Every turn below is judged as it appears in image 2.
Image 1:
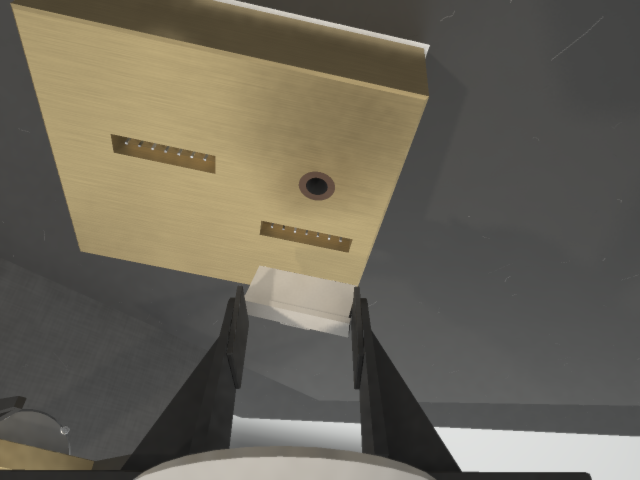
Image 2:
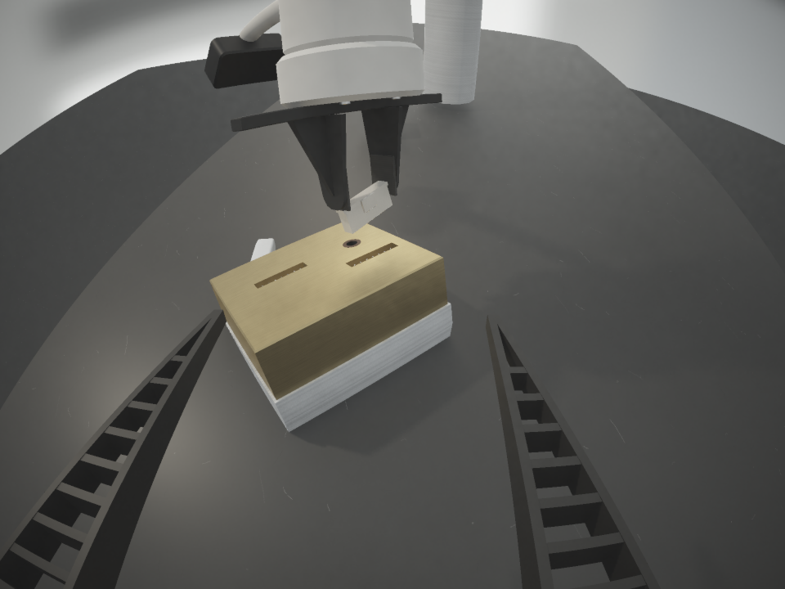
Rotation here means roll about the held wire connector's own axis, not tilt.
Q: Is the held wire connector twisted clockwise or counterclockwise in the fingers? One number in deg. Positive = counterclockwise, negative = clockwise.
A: 0
